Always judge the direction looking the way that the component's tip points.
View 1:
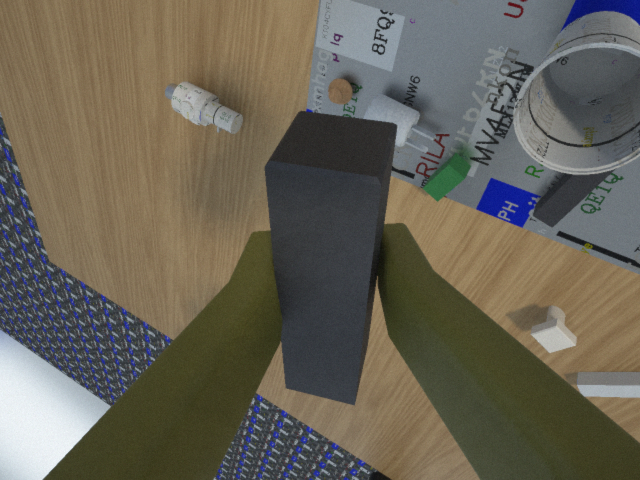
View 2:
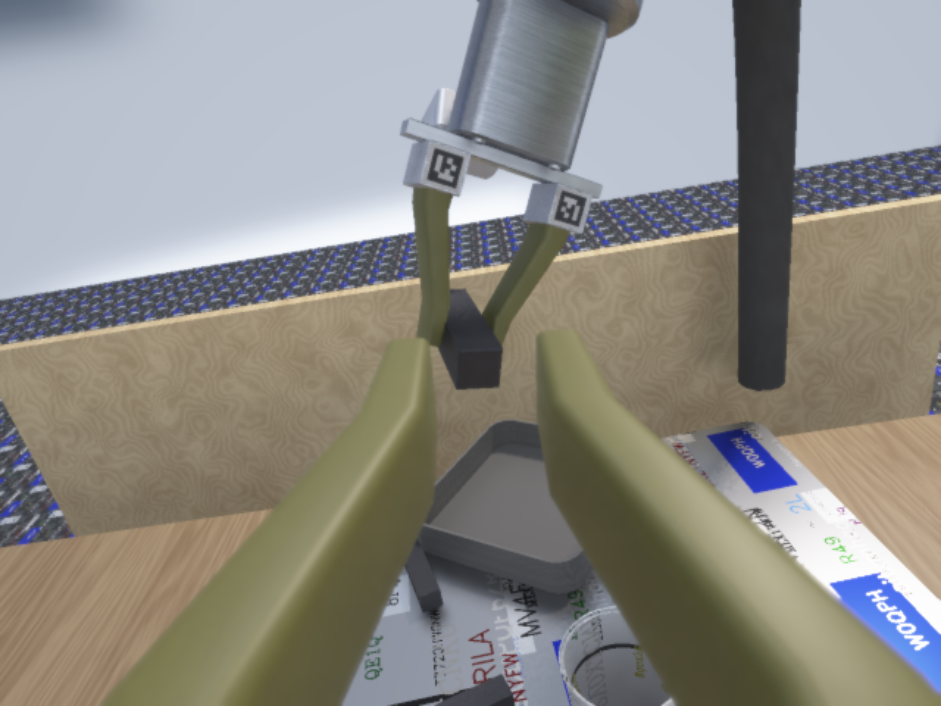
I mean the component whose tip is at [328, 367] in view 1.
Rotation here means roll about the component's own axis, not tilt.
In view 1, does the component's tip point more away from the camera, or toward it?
Away

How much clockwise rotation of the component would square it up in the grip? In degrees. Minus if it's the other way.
-16

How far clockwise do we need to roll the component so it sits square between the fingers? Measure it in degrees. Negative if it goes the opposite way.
-16
